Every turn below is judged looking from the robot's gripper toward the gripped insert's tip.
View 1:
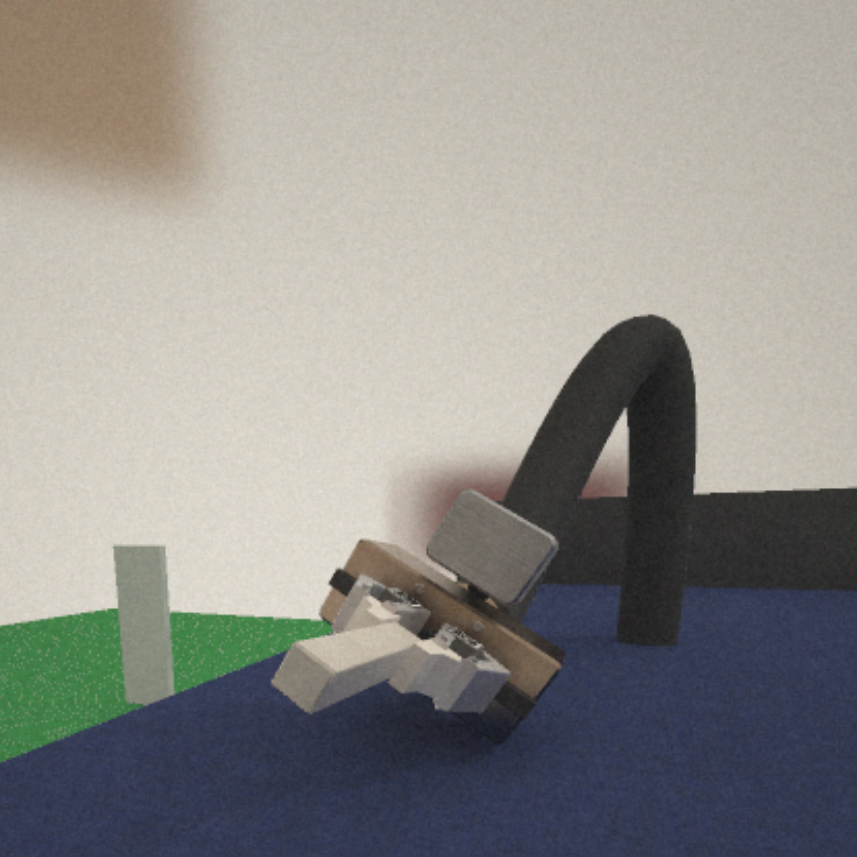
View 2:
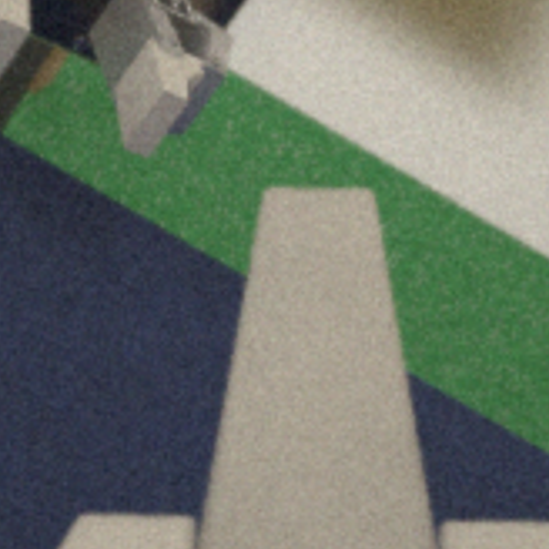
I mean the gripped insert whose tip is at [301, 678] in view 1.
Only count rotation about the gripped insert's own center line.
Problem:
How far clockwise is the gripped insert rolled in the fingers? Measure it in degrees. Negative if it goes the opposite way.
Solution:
0.0
